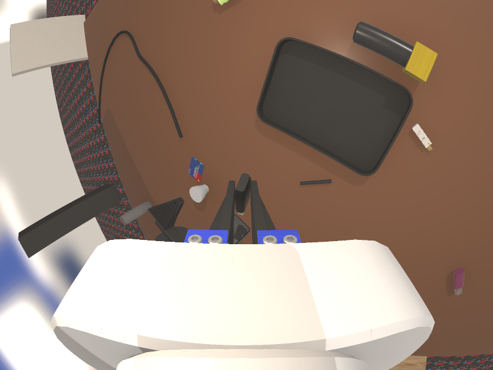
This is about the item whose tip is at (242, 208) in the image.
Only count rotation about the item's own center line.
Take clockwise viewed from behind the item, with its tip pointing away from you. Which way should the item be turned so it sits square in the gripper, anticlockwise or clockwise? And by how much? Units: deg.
anticlockwise, 19°
